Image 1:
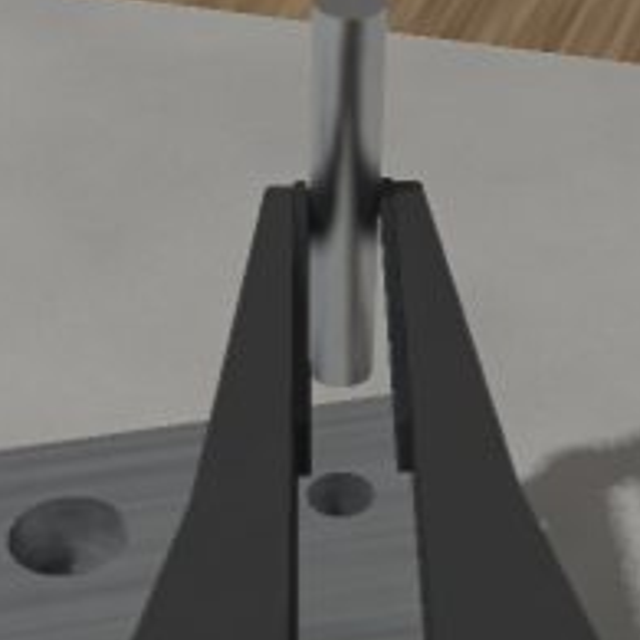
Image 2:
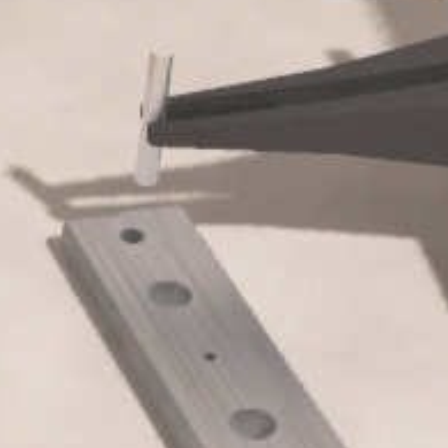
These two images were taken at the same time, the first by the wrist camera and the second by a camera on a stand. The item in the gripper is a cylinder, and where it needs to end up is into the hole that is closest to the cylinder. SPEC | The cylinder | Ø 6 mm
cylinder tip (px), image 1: (340,366)
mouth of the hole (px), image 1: (340,494)
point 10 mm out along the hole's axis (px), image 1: (339,410)
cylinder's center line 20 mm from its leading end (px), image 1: (345,181)
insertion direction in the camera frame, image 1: [0.01, 0.84, 0.54]
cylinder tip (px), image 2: (145,179)
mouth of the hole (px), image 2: (131,236)
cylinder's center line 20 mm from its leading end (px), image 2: (154,111)
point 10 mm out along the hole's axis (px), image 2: (134,203)
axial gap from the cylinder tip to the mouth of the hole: 17.1 mm
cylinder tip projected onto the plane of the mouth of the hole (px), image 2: (141,235)
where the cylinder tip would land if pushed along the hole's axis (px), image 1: (342,512)
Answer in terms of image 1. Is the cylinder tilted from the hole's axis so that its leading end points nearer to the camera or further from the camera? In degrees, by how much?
3° further
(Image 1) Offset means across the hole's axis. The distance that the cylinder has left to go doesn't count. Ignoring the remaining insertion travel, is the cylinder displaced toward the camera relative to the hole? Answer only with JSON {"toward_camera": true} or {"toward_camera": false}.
{"toward_camera": true}
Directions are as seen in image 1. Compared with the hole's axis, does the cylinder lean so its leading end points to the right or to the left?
left
